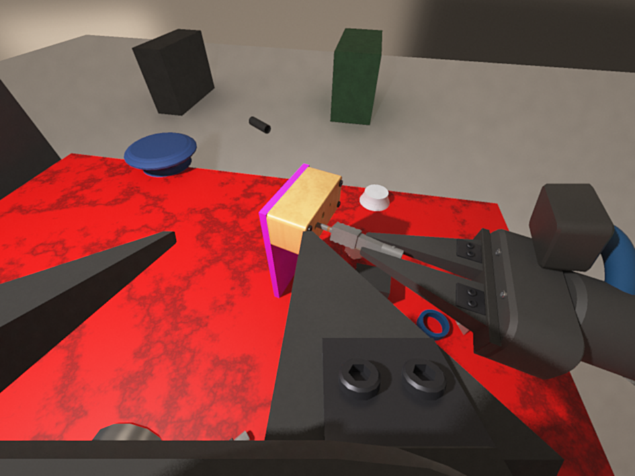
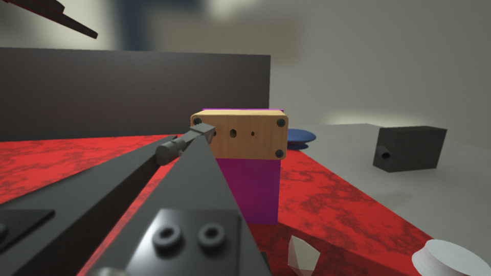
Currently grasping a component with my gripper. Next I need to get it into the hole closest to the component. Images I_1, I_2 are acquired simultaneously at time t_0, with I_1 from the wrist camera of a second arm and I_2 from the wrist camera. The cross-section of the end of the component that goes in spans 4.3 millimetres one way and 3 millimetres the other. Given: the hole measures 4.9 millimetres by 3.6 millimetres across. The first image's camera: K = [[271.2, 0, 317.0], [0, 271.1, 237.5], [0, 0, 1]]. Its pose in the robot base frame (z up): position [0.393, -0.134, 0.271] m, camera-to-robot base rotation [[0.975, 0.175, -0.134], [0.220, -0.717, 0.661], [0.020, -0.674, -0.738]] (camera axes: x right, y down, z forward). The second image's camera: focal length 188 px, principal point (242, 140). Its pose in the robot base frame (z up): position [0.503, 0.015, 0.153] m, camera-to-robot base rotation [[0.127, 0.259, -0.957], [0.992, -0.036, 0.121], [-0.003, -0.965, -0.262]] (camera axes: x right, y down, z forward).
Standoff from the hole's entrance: 1.2 mm

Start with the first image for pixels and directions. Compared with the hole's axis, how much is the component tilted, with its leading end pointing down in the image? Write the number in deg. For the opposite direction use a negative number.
-2

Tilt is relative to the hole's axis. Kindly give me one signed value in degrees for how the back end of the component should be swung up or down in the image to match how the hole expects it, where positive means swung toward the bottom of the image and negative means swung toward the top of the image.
-2°

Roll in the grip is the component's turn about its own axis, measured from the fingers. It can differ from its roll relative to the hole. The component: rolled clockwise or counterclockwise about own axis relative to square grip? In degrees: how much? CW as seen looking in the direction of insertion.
Unclear from this view: somewhere between 38° clockwise and 4° counterclockwise. I'd look again from closer, or from another side.
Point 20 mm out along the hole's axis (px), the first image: (339, 235)
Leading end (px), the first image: (316, 224)
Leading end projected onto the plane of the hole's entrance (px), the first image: (315, 224)

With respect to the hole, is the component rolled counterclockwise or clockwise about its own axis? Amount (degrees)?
Can't tell exactly from this view: somewhere between 46° clockwise and 4° clockwise. A closer look or another angle would help.
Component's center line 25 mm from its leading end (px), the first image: (346, 235)

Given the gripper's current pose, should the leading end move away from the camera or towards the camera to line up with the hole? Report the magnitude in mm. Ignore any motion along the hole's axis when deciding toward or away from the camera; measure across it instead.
2.2 mm away
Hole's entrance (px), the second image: (213, 133)
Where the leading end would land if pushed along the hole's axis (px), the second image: (213, 129)
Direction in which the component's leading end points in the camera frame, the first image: [-0.87, -0.34, 0.35]

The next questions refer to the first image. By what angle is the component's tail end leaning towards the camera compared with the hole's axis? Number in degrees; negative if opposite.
5

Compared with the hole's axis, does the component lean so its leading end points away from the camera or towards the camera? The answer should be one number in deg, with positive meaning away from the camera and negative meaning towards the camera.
5
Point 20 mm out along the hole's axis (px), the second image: (206, 140)
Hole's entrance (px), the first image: (315, 226)
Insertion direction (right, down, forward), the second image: [0.08, -0.26, 0.96]
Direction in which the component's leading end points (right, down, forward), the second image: [0.17, -0.21, 0.96]
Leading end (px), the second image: (213, 129)
